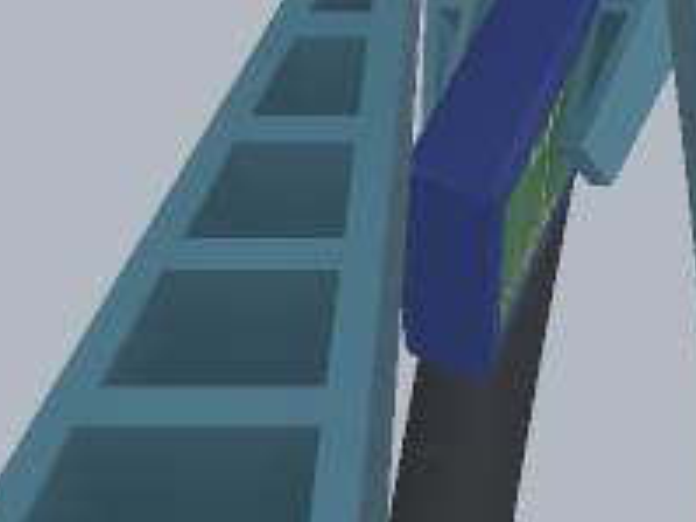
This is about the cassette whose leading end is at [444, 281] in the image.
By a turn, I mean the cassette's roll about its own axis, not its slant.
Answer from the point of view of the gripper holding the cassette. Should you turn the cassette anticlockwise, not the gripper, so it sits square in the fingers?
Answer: no
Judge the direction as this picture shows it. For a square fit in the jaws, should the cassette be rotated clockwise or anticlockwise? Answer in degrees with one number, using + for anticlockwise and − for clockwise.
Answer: 20.3
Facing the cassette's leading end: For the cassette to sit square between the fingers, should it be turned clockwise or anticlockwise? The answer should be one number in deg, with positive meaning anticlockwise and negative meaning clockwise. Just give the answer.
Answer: 20.3
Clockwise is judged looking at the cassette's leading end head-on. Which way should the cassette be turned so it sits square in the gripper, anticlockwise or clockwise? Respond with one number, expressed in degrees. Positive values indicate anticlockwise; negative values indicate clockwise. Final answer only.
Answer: 20.3
